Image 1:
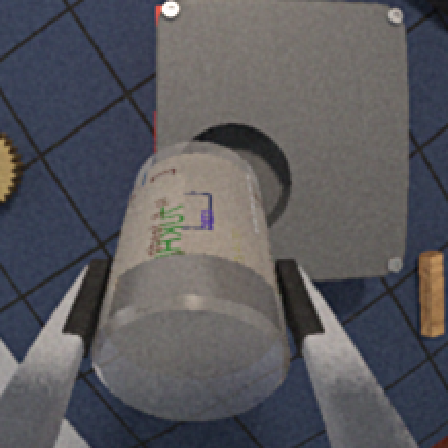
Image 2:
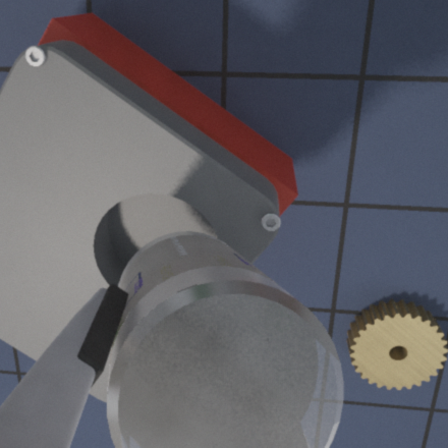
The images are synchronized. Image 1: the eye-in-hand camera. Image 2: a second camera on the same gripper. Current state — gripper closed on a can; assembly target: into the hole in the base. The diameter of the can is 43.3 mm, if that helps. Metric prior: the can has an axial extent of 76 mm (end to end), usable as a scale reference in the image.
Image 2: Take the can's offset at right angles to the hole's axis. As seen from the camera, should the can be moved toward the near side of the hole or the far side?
near

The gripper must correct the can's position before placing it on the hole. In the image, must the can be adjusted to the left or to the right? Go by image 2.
To the left

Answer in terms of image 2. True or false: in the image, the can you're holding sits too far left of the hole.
False

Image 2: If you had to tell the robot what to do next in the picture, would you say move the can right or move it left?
I'd say move it left.

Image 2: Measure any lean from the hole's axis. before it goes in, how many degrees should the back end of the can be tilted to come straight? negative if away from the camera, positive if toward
-22.1°

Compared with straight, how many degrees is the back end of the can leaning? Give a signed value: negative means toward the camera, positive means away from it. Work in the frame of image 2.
-22.1°

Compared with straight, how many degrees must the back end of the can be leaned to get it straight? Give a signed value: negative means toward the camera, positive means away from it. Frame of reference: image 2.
+22.1°

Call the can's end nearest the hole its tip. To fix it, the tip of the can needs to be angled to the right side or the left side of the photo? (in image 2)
It needs to be angled to the right side.
